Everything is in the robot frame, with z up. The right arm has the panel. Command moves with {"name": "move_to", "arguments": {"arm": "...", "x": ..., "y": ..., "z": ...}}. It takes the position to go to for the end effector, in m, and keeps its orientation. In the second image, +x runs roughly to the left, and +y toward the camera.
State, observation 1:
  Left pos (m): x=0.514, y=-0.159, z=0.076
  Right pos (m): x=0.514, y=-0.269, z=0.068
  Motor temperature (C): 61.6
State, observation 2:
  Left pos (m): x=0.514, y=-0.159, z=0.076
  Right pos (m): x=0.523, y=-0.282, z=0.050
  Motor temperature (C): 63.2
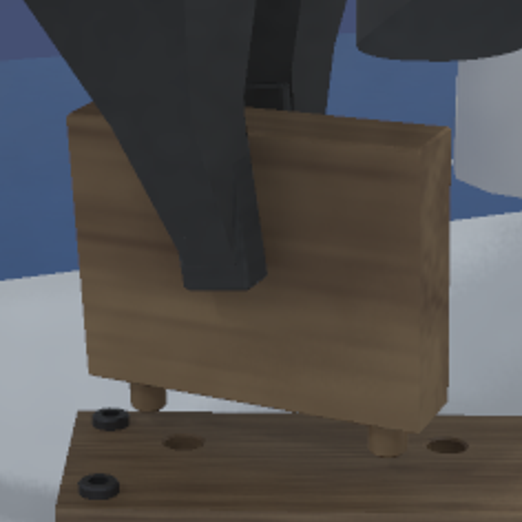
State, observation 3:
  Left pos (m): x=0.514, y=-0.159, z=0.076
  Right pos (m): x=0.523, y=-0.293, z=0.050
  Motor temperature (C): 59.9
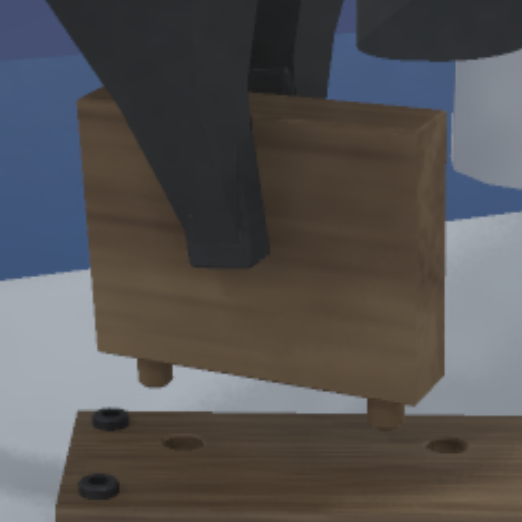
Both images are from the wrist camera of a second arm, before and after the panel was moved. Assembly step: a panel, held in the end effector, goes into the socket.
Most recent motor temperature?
59.9 C
